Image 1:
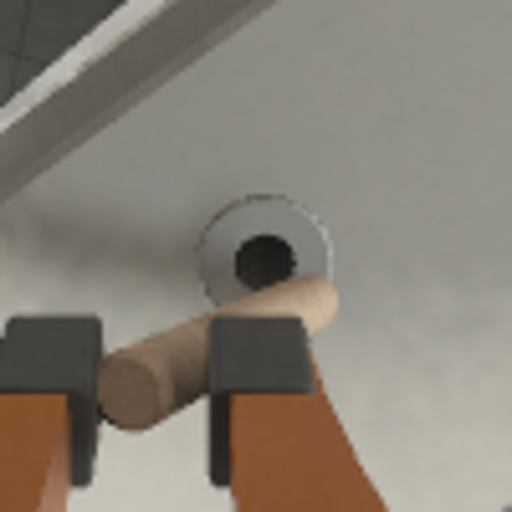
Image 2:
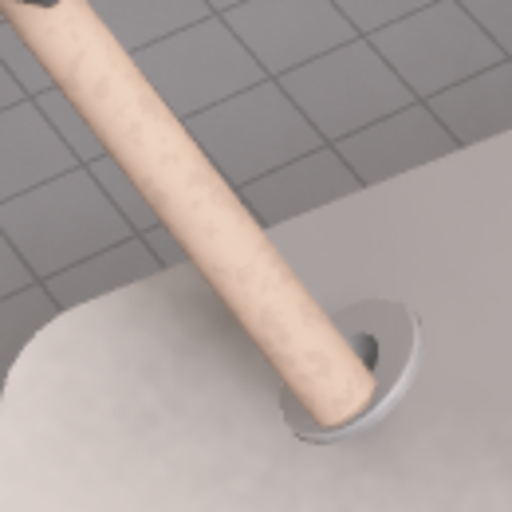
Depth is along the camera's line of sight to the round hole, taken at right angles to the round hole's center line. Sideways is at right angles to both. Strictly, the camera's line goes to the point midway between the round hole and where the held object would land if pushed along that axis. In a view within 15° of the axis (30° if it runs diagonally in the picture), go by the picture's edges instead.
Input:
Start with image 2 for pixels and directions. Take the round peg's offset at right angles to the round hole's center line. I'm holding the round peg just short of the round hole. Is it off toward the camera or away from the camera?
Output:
It's off toward the camera.
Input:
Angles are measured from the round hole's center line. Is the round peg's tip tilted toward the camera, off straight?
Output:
Yes.
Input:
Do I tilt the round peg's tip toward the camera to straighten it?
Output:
No.
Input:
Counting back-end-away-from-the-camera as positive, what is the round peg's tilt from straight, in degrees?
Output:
20 degrees
